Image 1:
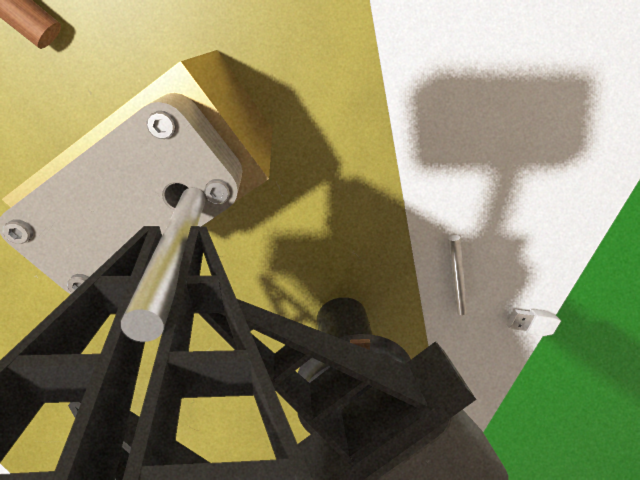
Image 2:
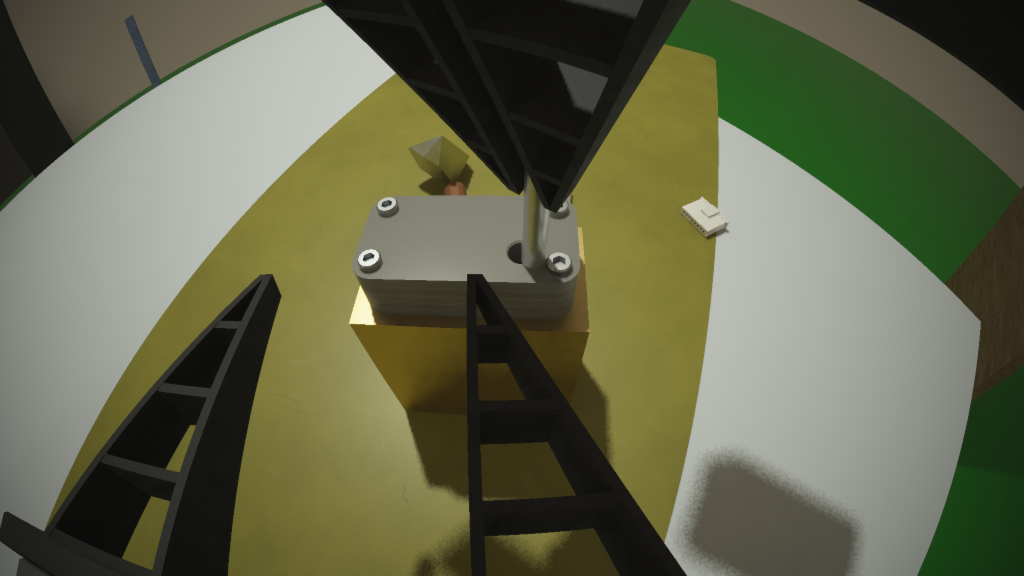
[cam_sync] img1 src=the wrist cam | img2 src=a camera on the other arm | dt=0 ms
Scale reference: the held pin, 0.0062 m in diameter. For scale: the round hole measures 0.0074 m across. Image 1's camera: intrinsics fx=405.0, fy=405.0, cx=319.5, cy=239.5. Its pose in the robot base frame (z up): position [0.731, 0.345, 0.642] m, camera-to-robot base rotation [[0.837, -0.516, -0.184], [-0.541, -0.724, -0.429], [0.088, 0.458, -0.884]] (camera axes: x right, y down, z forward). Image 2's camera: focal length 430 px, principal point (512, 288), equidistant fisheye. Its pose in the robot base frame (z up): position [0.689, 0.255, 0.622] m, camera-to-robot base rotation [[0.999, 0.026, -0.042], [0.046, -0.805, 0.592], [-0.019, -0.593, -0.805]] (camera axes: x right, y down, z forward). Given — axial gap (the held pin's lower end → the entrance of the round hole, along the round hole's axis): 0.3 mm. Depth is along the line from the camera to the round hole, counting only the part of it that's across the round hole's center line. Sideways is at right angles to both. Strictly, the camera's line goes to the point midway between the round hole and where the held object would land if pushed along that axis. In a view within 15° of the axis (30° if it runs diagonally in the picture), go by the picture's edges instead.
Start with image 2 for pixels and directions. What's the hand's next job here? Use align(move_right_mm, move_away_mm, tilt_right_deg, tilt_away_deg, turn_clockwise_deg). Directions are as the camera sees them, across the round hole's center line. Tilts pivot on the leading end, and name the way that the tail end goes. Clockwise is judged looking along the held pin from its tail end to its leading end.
align(-2.9, 2.6, -2, 1, 0)
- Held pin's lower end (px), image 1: (193, 198)
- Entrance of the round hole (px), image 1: (178, 196)
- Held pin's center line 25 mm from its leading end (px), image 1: (175, 242)
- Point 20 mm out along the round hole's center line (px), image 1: (158, 230)
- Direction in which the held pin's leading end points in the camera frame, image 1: [-0.12, -0.46, 0.88]
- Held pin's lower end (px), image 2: (533, 259)
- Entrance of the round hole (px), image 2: (521, 252)
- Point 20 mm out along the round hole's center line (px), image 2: (521, 193)
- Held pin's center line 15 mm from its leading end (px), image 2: (536, 217)
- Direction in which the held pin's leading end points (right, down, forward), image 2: [-0.01, 0.57, 0.82]
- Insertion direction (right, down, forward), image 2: [0.02, 0.59, 0.80]
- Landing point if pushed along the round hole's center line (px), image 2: (533, 259)
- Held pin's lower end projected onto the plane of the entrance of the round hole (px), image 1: (193, 198)

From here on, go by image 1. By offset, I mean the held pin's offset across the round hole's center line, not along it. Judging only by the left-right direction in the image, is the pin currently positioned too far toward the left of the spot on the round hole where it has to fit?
No
